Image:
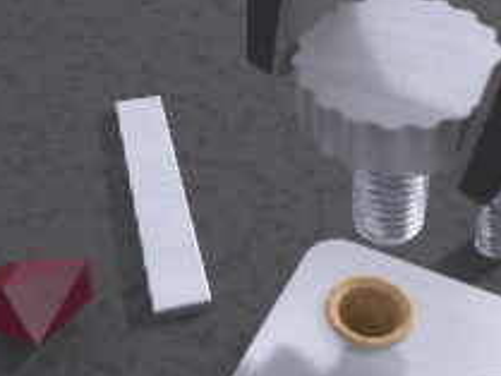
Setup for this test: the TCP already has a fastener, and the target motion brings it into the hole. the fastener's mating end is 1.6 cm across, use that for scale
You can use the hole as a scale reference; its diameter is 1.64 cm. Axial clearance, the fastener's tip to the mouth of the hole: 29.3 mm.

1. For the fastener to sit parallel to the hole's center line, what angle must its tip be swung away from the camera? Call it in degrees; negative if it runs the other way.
-5
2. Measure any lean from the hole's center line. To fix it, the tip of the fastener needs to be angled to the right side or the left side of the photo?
It needs to be angled to the left side.
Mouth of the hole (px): (370, 307)
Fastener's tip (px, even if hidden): (388, 220)
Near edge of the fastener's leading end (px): (382, 244)
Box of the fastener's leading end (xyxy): [355, 196, 420, 244]
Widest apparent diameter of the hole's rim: 66 px
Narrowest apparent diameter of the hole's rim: 50 px
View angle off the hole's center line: 40°
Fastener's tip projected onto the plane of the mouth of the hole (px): (369, 302)
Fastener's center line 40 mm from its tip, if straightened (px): (423, 68)
